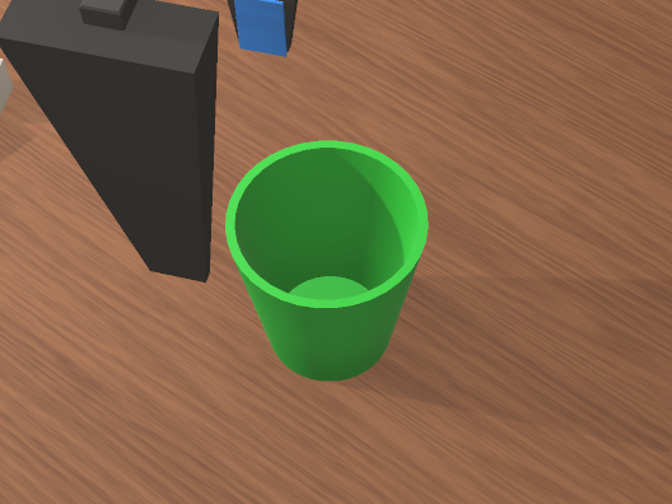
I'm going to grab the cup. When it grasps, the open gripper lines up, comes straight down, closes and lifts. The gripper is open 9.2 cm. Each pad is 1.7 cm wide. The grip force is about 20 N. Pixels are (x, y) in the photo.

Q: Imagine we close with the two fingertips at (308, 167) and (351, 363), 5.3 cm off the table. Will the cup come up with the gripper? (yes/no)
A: yes
